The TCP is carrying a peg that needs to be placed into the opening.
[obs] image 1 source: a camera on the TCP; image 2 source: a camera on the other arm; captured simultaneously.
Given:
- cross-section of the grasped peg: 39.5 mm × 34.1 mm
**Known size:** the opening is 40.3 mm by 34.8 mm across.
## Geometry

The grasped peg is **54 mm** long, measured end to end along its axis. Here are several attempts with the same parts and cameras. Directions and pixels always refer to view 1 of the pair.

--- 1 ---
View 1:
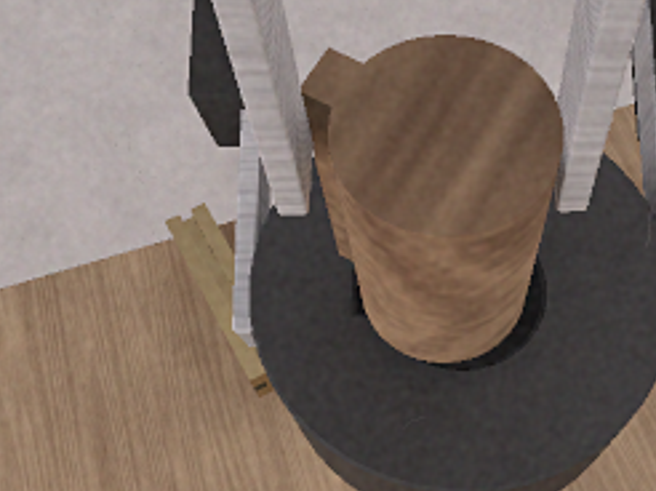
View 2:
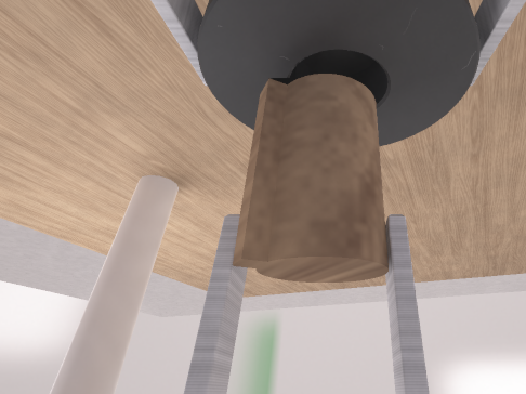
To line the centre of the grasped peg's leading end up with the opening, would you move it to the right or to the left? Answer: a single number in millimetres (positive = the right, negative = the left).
3.9

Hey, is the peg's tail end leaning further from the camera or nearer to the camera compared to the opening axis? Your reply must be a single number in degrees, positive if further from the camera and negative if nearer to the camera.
0

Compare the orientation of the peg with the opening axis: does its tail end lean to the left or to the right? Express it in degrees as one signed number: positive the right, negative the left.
0
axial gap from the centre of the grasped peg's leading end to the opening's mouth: 6.9 mm

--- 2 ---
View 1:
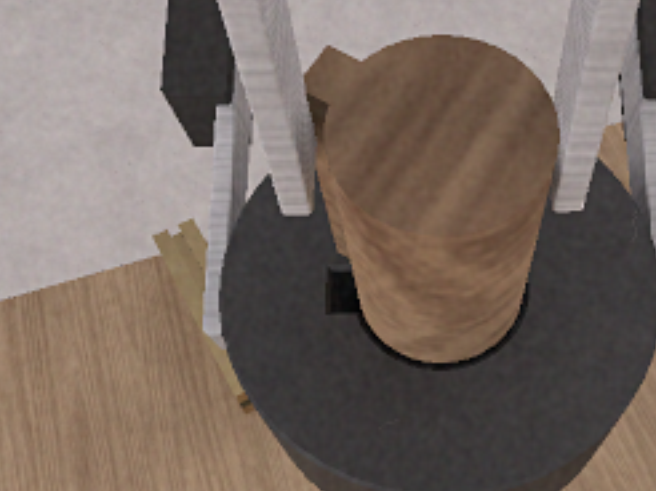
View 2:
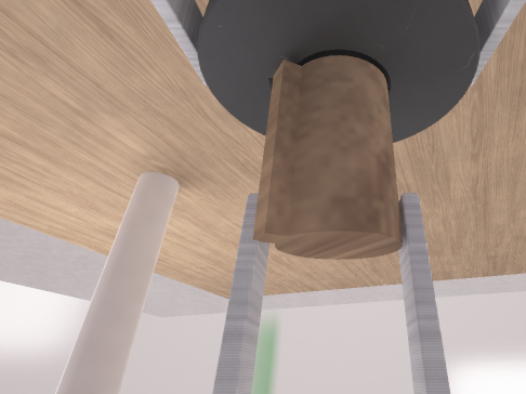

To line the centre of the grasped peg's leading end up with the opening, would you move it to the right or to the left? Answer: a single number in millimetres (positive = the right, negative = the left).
0.0

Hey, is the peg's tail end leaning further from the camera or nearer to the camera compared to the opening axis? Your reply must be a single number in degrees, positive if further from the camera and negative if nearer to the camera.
-2

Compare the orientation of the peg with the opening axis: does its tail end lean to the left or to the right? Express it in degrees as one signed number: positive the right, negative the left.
0
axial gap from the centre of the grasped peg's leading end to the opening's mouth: 0.8 mm

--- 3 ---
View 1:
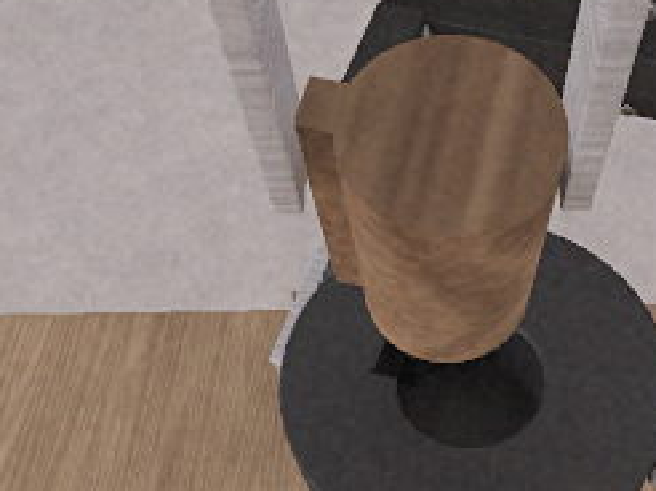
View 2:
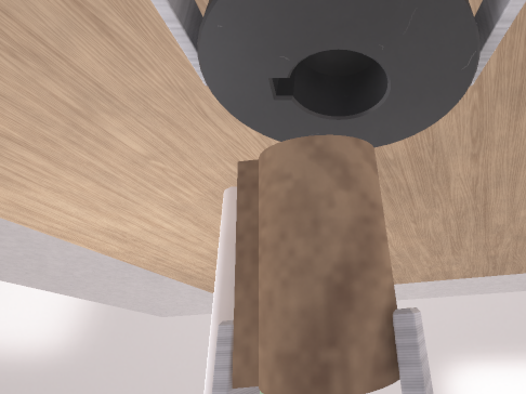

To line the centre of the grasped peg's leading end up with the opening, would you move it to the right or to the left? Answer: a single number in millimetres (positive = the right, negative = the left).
4.7

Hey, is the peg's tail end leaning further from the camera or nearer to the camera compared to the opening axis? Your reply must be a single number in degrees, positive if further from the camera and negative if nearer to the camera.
-11

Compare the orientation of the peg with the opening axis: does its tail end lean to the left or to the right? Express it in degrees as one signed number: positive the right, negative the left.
2
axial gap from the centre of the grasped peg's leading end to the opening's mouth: 29.8 mm

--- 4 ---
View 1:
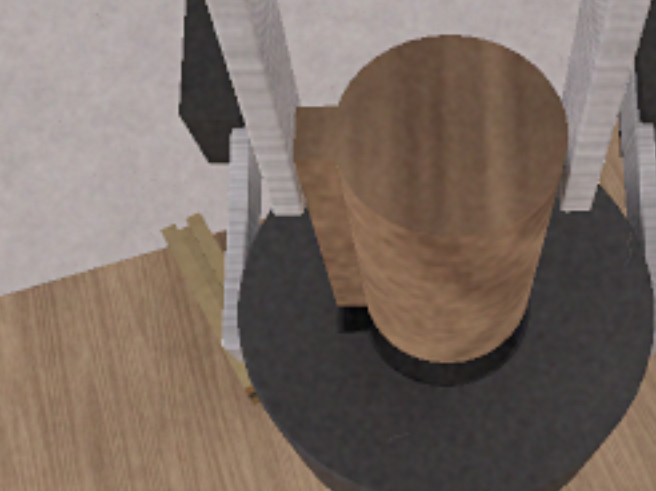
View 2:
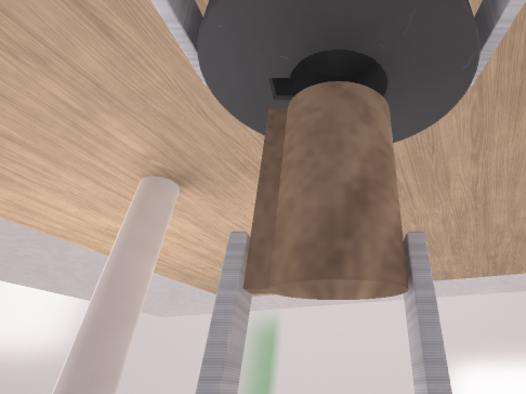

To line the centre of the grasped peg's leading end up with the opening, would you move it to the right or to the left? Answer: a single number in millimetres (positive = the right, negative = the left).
0.0

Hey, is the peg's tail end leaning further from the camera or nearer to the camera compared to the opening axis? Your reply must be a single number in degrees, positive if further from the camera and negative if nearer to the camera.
0

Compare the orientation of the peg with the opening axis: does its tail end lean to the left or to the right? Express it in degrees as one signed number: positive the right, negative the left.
0
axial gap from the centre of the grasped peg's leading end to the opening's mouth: 11.8 mm

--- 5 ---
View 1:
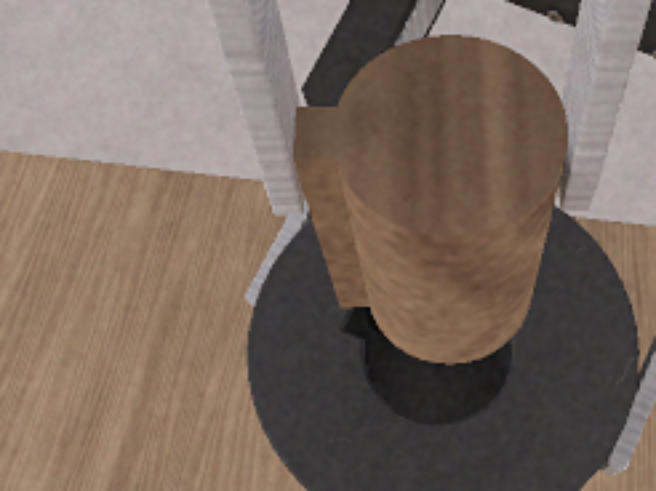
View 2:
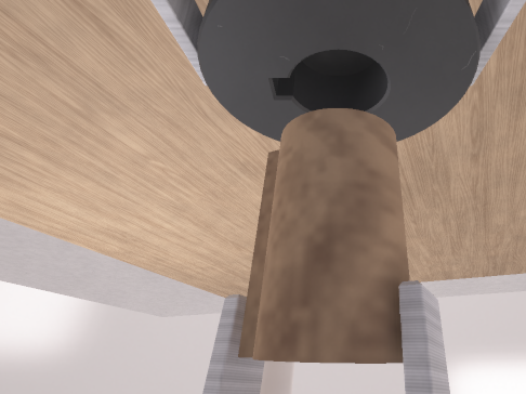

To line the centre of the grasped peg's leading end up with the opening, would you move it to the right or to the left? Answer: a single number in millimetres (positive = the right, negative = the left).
-2.2

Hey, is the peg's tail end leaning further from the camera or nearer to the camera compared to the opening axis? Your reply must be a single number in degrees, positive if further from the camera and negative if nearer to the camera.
0

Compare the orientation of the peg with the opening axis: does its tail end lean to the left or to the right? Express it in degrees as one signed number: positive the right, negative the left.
-1
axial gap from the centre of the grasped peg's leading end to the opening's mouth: 25.7 mm
